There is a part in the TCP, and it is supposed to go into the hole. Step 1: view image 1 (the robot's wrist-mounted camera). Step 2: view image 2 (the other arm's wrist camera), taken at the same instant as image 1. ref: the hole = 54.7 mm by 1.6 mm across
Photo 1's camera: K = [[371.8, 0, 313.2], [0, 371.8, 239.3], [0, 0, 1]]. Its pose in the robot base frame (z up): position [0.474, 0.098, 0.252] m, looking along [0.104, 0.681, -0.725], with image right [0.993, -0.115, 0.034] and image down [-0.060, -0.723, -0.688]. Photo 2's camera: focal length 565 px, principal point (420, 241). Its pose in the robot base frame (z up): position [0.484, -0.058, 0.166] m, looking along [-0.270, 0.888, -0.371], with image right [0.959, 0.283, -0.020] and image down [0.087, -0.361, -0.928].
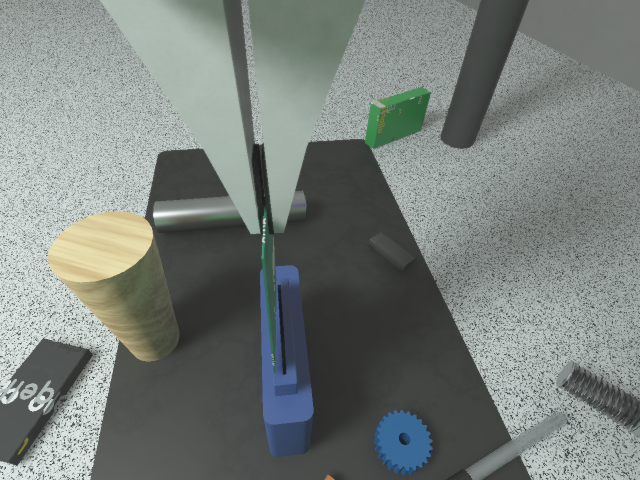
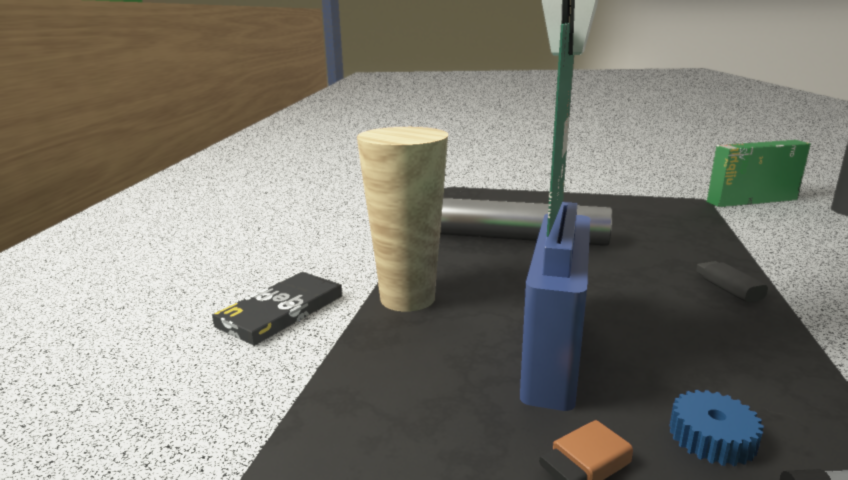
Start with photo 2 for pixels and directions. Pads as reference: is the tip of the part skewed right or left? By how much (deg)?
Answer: left, 1°
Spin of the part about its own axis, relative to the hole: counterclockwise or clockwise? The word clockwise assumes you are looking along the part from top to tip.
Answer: clockwise
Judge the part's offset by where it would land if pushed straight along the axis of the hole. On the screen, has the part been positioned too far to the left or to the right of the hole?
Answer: It has been positioned too far to the left.
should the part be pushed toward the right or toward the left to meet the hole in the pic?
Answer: toward the right
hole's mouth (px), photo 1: (281, 325)
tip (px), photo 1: (275, 324)
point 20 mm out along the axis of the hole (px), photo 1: (280, 304)
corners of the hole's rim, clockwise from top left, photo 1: (277, 286), (280, 285), (286, 372), (283, 372)
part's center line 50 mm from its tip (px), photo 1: (270, 264)
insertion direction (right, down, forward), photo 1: [-0.03, 0.69, 0.72]
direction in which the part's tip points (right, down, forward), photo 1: [-0.03, 0.69, 0.72]
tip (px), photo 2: (555, 217)
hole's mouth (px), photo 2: (562, 222)
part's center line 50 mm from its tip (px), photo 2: (563, 110)
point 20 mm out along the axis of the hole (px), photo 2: (565, 181)
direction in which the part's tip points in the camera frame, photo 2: [0.02, 0.93, 0.37]
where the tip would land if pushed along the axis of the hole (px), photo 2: (555, 222)
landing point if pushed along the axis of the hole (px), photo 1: (275, 327)
